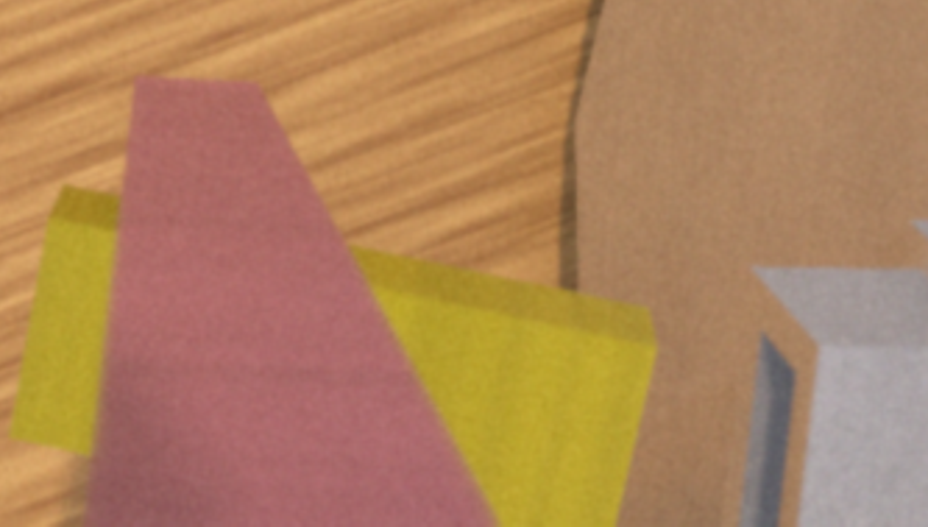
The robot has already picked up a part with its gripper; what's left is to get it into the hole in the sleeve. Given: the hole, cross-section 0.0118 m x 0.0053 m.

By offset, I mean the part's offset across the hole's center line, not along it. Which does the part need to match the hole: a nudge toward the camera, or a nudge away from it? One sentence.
It needs a nudge away from the camera.
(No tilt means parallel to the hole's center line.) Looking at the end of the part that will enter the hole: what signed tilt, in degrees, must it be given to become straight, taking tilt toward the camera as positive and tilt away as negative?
-8°
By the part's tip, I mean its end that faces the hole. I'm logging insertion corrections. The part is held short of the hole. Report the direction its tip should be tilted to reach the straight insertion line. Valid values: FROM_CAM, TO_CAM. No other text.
FROM_CAM
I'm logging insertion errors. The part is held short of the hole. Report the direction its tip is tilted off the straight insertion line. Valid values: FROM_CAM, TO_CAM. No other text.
TO_CAM
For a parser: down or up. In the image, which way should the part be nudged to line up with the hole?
down
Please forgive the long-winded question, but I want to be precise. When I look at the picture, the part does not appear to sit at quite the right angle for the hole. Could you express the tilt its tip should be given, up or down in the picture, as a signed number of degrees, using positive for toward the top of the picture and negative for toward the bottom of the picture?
+12°
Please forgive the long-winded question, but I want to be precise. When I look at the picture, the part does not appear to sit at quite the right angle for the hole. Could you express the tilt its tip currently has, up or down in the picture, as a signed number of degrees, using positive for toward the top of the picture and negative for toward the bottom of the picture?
-12°
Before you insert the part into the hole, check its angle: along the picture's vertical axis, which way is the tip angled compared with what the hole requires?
Down
